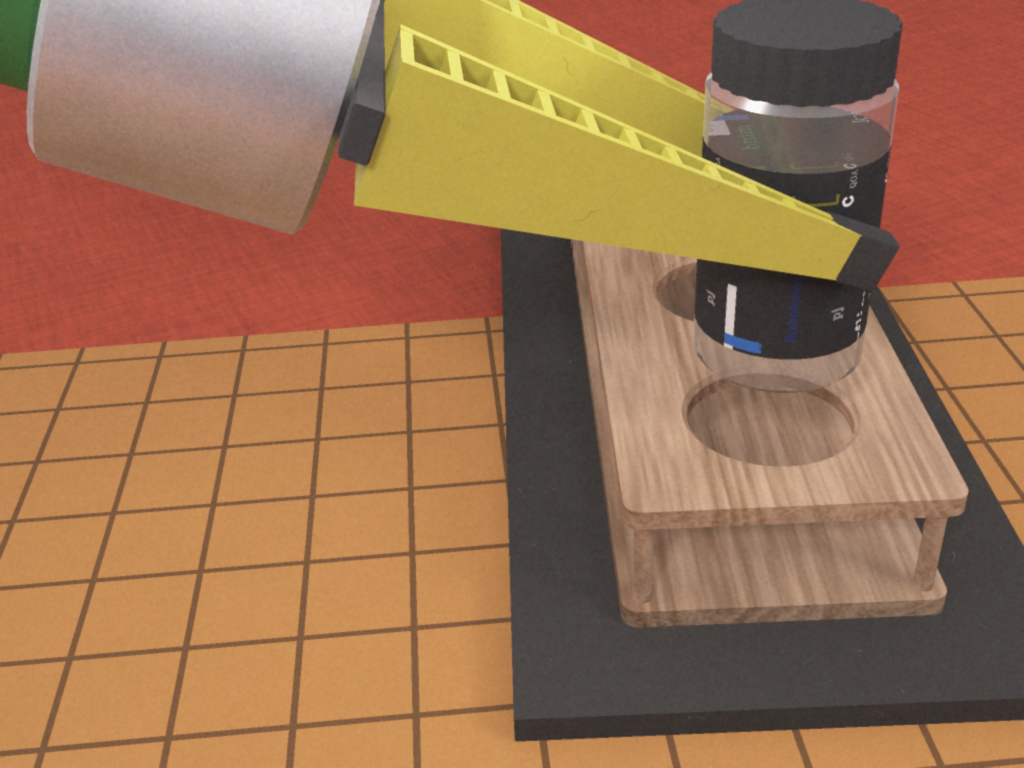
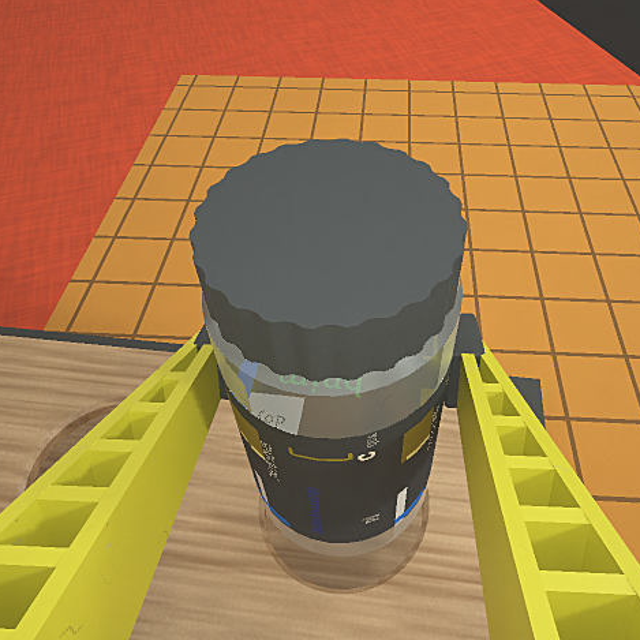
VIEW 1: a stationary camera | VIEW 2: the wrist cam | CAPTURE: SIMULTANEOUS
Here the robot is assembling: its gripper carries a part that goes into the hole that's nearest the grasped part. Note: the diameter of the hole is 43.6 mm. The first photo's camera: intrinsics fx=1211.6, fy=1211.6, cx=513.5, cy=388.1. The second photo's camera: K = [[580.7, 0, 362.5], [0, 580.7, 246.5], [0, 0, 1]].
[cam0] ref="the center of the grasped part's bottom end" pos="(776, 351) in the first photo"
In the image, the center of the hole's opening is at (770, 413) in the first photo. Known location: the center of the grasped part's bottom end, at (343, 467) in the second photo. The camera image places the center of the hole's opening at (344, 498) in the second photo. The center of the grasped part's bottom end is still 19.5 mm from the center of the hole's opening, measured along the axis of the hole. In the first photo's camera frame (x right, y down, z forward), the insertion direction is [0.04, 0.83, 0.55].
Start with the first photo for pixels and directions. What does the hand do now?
It's lined up and straight, so slide it straight in.
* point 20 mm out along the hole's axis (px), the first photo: (776, 348)
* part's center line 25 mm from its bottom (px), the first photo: (784, 264)
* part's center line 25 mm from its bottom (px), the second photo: (340, 418)
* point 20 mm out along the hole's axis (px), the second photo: (342, 466)
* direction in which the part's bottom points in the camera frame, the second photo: [0.00, 0.70, 0.71]
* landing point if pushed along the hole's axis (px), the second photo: (345, 498)
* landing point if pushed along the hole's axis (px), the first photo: (770, 414)
